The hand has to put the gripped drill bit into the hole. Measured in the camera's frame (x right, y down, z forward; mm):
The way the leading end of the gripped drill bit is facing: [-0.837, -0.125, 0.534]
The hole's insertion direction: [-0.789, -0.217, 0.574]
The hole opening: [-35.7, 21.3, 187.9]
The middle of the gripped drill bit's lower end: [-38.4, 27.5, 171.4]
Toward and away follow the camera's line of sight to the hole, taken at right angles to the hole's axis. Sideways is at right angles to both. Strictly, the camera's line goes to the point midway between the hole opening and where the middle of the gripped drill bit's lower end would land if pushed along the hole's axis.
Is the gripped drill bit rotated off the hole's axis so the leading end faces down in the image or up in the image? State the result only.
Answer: Down

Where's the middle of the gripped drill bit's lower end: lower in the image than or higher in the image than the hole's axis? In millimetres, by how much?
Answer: Lower, 10.0 mm

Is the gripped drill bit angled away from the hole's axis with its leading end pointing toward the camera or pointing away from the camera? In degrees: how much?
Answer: Toward, 1.1°

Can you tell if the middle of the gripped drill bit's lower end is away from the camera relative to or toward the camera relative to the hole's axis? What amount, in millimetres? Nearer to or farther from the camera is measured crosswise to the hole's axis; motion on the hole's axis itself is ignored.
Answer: Toward, 12.0 mm
